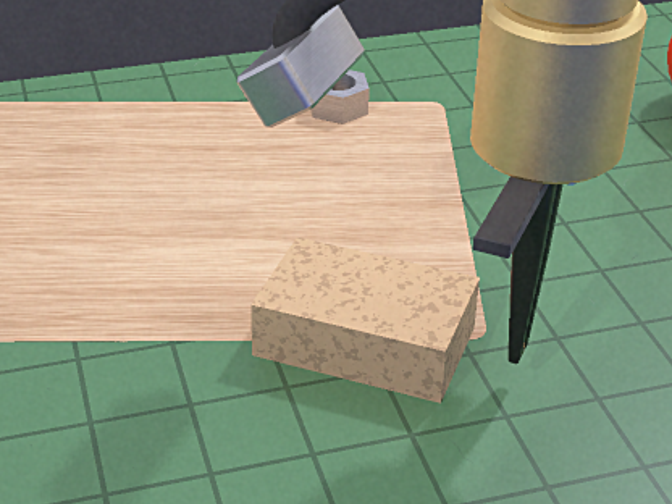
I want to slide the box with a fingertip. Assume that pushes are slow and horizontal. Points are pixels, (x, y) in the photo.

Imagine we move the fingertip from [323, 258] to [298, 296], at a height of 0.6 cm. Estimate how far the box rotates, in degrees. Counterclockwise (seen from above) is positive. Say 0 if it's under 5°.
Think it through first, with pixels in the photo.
In the photo, it goes mostly down.
The center of mass is at [365, 316]. Projected to the push's height, it's at [365, 330].
The push's line passes left of the center of mass.
Pushing down, left of the center of mass, turns it counterclockwise.
Answer: 20
